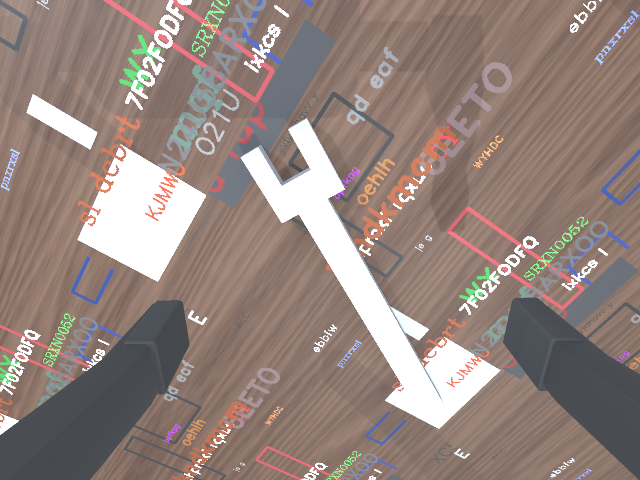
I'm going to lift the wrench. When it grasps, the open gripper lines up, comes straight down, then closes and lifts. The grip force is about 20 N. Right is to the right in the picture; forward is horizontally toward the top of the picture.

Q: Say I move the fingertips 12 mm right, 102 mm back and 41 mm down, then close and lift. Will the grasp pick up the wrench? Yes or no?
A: No

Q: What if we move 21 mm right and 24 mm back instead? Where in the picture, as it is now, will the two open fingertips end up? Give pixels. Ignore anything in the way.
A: (252, 378) and (550, 376)

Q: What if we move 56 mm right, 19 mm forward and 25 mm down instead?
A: (347, 242) and (629, 241)

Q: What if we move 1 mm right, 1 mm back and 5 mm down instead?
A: (195, 316) and (502, 313)

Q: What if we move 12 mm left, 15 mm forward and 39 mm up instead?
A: (69, 369) and (551, 365)

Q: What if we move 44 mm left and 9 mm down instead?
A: (73, 309) and (374, 307)

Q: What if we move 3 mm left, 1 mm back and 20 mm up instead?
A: (152, 366) and (528, 363)

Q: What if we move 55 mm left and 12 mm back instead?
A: (33, 354) and (344, 351)
